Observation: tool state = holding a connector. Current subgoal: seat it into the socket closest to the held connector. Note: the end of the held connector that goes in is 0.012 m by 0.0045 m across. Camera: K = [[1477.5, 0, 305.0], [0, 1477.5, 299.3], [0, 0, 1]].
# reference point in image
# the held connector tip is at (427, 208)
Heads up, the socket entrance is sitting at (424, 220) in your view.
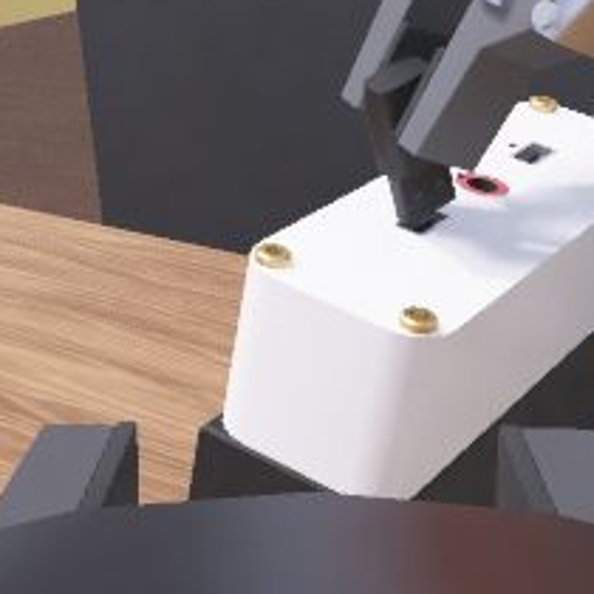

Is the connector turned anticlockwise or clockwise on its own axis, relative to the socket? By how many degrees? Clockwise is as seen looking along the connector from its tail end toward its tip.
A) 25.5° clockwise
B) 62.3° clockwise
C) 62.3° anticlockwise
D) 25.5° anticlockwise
A
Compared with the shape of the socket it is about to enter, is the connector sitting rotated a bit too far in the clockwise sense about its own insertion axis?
Yes
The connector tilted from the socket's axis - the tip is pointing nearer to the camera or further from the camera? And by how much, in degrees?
14.5° further
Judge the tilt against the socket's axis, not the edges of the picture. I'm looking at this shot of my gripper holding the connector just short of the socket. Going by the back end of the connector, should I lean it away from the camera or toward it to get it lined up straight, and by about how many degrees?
Away from the camera, 14.5°
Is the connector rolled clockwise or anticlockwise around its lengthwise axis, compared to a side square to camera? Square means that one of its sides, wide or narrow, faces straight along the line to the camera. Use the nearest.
Anticlockwise
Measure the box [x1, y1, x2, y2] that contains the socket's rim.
[398, 207, 449, 234]
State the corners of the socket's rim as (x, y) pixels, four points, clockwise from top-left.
(398, 225), (427, 207), (449, 216), (420, 234)
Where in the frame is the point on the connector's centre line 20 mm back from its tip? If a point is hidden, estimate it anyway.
(407, 124)
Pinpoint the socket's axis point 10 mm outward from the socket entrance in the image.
(434, 175)
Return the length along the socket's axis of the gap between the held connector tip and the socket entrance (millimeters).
3
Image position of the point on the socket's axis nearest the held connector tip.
(427, 208)
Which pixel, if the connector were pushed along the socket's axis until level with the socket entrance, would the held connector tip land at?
(424, 220)
